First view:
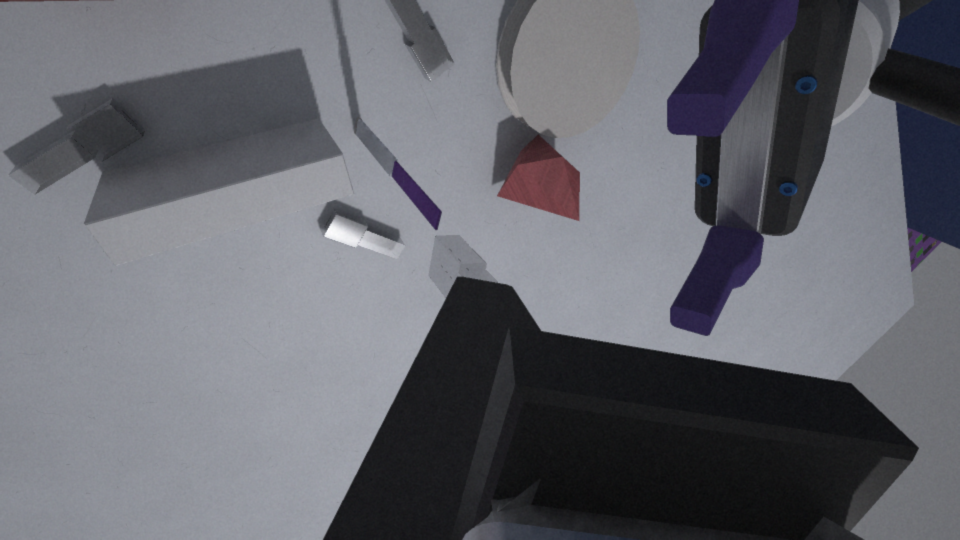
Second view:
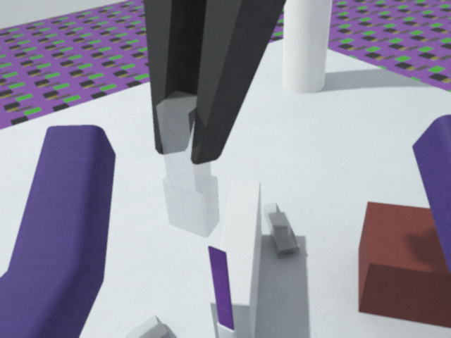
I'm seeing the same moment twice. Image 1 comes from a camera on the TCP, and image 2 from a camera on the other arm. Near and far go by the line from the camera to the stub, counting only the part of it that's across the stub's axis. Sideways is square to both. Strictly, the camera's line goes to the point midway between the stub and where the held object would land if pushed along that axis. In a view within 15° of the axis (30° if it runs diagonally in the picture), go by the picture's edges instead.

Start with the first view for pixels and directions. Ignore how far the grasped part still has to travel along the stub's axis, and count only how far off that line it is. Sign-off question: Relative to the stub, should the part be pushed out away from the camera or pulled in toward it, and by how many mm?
In toward the camera, 6 mm

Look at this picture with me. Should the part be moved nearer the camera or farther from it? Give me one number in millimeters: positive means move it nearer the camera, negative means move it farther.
+6 mm

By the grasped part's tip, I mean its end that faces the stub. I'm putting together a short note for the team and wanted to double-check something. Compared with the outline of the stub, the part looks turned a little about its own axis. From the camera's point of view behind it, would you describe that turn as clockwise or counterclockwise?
Counterclockwise

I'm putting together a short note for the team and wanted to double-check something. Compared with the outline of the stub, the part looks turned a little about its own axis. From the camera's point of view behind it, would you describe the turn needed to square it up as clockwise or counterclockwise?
Clockwise

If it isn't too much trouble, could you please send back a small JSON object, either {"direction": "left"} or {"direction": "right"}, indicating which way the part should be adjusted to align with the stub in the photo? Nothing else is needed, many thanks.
{"direction": "right"}

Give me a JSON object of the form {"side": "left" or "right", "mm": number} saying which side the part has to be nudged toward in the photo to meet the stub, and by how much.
{"side": "right", "mm": 7}

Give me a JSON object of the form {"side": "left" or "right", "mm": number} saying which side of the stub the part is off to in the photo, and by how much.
{"side": "left", "mm": 7}
